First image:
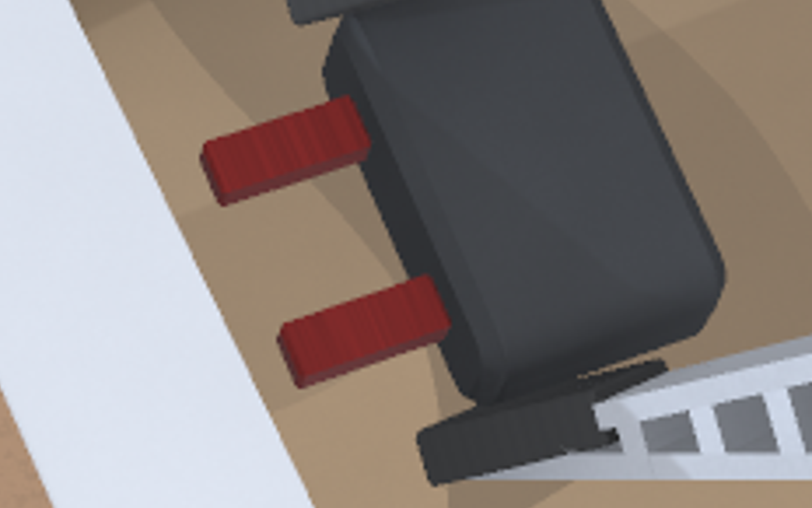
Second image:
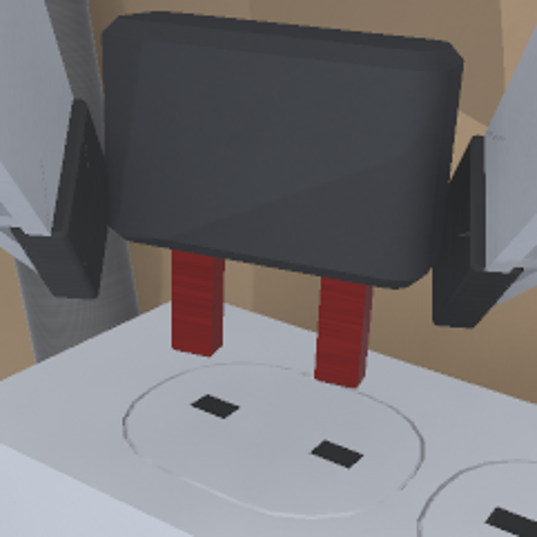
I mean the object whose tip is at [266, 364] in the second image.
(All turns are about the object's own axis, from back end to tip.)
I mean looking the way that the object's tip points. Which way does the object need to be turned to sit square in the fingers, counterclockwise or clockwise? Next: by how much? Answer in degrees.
20° counterclockwise
